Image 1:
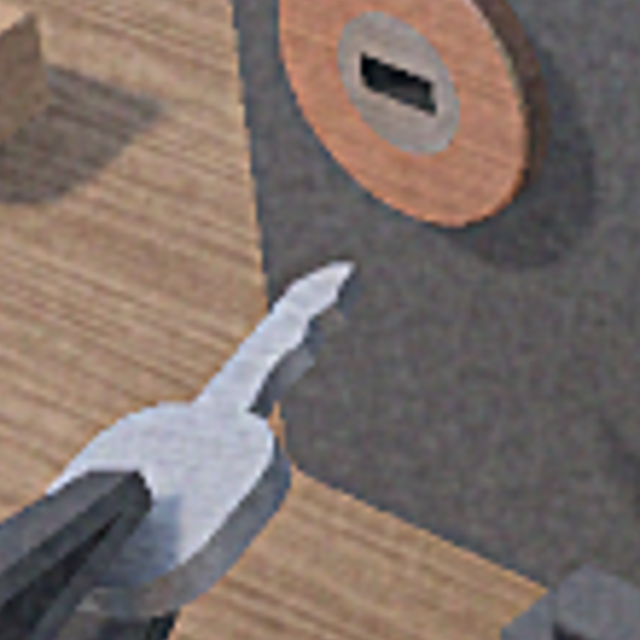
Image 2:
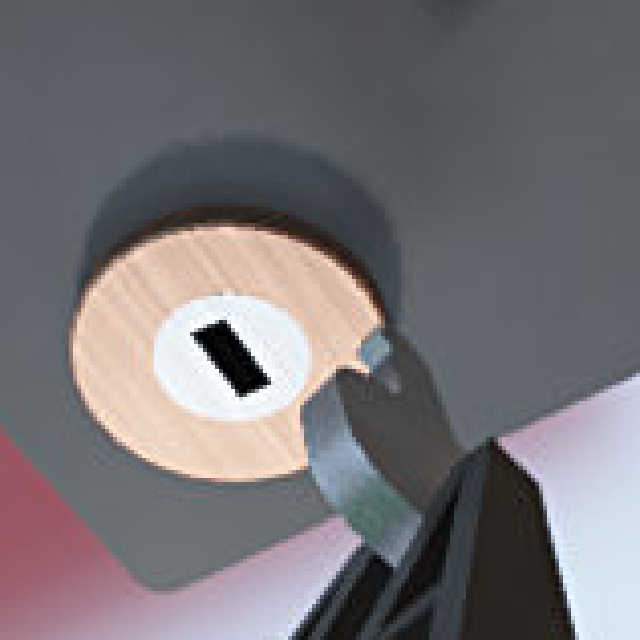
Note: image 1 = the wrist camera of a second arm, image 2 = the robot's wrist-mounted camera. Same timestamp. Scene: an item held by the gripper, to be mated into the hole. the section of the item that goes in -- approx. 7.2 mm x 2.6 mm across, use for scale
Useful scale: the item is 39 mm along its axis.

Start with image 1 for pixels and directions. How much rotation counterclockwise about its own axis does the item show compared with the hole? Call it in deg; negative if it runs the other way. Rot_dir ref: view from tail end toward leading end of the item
16
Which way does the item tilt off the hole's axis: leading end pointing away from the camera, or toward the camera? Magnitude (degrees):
Toward, 5°
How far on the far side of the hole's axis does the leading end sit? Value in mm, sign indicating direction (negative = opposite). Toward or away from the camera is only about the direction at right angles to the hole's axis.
10.5
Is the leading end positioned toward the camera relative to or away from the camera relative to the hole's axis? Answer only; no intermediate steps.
Away
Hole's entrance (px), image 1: [398, 84]
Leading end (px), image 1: [350, 276]
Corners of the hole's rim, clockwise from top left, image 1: [360, 52], [433, 80], [436, 116], [363, 87]
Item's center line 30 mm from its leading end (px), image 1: [145, 518]
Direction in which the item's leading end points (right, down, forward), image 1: [0.56, -0.73, 0.40]
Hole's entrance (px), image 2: [232, 358]
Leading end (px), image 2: [381, 337]
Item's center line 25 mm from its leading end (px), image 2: [425, 478]
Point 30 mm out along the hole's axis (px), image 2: [202, 582]
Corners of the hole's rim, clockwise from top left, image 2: [189, 333], [224, 316], [274, 382], [240, 399]
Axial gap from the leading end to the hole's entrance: 8.0 mm
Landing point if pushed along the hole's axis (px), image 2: [382, 287]
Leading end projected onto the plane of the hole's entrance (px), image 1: [409, 230]
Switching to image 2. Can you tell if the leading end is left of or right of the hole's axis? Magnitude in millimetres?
Right, 12.1 mm
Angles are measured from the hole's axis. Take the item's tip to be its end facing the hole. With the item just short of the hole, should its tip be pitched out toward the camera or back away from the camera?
Out toward the camera
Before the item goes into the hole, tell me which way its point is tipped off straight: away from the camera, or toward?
Away
